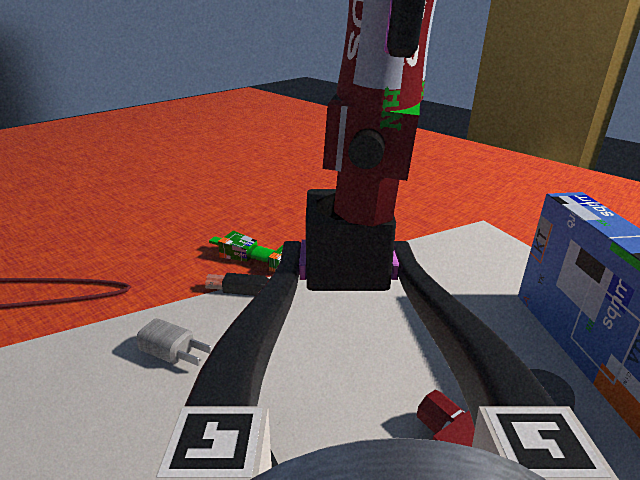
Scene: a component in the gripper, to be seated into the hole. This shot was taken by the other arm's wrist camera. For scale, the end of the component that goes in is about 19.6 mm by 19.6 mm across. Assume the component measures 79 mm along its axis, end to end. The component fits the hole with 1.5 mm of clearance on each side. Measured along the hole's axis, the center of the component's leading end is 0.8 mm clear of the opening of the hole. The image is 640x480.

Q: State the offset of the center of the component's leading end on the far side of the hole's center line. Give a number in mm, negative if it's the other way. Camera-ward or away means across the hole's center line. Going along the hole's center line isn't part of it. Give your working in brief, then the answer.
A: Leading end at (364,212), hole at (348,205)
Gap along the axis ≈ 0.8 mm
Pushed straight in, it lands at (364,214)
Its miss has a component of 8.1 px toward the camera
Scale that way ≈ 1.25 px/mm
Offset = 8.1 / 1.25 = 6.5 mm
Final answer: -6.5
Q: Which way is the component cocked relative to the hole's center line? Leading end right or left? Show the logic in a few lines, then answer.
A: Leading end at (364,212)
30 mm back along its center line: (375,124)
If it were straight, that would be at (368,123)
The difference has a component of 7.2 px right
At about 3.29 px/mm, that's 7.2 / 3.29 = 2.2 mm
Its tail end leans asin(2.2 / 30) = 4° that way, so its leading end points left
Final answer: Left
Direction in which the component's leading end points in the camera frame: [-0.07, 0.86, 0.50]
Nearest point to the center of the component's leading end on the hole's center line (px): (348,203)
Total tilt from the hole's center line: 4°
